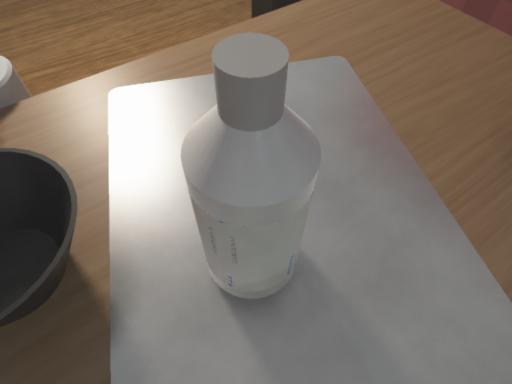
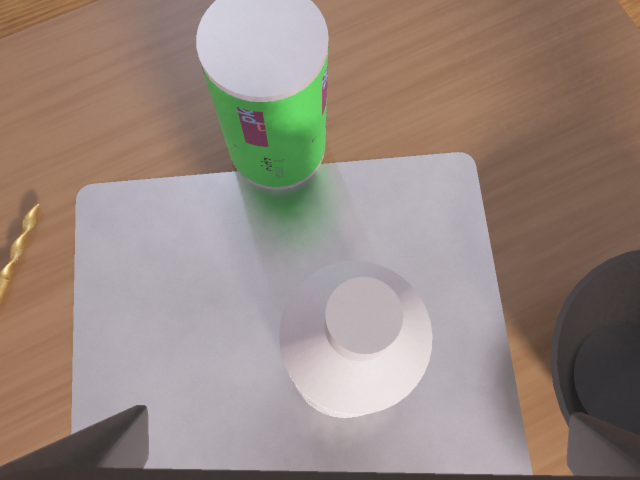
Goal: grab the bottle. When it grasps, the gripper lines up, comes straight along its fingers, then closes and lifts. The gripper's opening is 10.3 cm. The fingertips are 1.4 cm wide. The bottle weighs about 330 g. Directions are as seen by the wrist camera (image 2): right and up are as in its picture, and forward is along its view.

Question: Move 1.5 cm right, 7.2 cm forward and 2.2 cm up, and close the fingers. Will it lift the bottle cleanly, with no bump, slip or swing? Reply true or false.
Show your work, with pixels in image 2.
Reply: Open fingertips: [246, 310] and [530, 315]
Their height above the table: 16.6 cm
Way in: clear.
The fingers overlap it by 0.5 cm from their tips.
Width at the pads: 2.7 cm
Once gripped, the pads press on it head-on.
Weight: about 330 g
Center of mass: [349, 348]
The pads can hold that.
Answer: true
